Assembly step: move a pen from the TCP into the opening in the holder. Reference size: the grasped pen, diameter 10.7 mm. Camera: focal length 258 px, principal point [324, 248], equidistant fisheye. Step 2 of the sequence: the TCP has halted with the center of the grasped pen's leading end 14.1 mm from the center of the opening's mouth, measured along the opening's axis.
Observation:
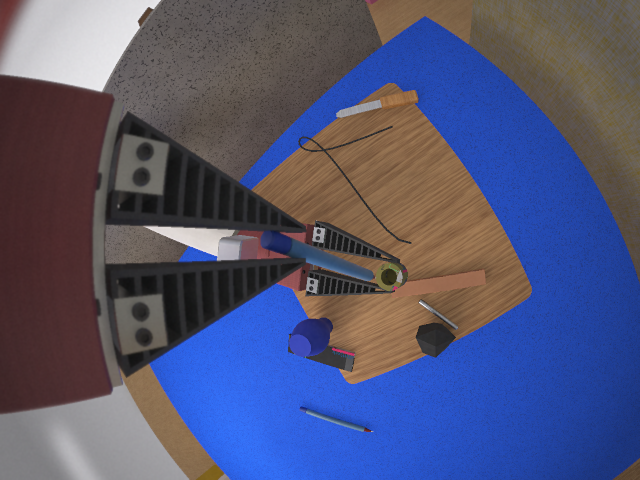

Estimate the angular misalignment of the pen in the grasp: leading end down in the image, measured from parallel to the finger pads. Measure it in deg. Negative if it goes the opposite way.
14
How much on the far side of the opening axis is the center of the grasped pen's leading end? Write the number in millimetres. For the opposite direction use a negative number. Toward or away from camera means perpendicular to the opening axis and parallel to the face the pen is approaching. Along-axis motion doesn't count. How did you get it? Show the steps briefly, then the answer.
Leading end at [375, 277], opening at [388, 277]
Gap along the axis ≈ 14.1 mm
Pushed straight in, it lands at [380, 276]
Its miss has a component of 8.2 px away from the camera
Scale that way ≈ 0.9 px/mm
Offset = 8.2 / 0.9 = 9.1 mm
=> 9.1
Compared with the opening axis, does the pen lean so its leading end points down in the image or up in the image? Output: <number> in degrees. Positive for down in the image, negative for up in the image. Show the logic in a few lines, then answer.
Leading end at [375, 277]
50 mm back along its center line: [353, 270]
If it were straight, that would be at [352, 284]
The difference has a component of 13.7 px up in the image
At about 1.22 px/mm, that's 13.7 / 1.22 = 11.2 mm
Its rear end leans asin(11.2 / 50) = 13° that way, so its leading end points down in the image
=> 13
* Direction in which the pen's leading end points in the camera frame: [0.54, 0.23, 0.81]
